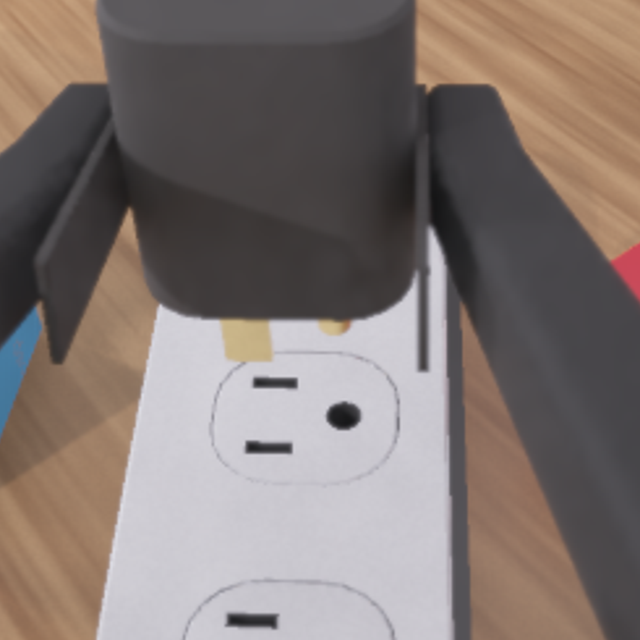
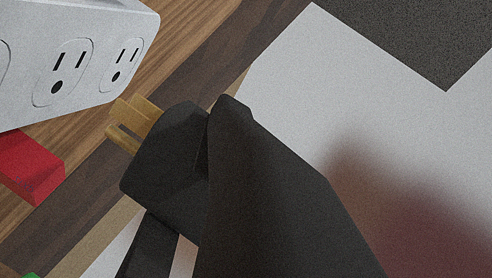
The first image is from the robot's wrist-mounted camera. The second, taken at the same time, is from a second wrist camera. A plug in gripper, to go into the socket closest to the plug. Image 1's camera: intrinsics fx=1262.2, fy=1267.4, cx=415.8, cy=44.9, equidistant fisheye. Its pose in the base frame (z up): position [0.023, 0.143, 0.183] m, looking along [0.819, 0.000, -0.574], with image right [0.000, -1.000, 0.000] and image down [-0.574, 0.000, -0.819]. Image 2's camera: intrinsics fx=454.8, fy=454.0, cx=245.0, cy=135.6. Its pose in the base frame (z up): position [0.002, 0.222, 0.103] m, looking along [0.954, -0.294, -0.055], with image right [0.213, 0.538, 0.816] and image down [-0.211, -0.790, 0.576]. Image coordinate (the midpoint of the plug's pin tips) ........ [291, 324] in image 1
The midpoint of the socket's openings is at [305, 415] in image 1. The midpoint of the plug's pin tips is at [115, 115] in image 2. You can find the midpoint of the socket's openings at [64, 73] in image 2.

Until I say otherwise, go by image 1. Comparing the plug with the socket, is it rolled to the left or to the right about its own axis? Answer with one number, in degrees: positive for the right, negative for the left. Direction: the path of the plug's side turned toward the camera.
0
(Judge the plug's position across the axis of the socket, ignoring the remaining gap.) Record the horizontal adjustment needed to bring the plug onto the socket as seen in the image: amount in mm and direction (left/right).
0.6 mm right
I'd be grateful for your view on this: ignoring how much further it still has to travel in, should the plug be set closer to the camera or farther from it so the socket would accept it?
farther
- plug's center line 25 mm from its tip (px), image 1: [278, 187]
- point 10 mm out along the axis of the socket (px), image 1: [301, 373]
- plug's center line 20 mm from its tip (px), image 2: [164, 149]
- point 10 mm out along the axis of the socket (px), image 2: [87, 89]
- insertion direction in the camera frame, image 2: [-0.82, -0.58, 0.05]
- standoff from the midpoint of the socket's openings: 24.4 mm
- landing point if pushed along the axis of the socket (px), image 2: [58, 73]
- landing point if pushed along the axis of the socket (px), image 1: [303, 433]
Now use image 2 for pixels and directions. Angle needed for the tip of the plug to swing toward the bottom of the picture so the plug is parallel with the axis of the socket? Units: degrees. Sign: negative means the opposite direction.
0
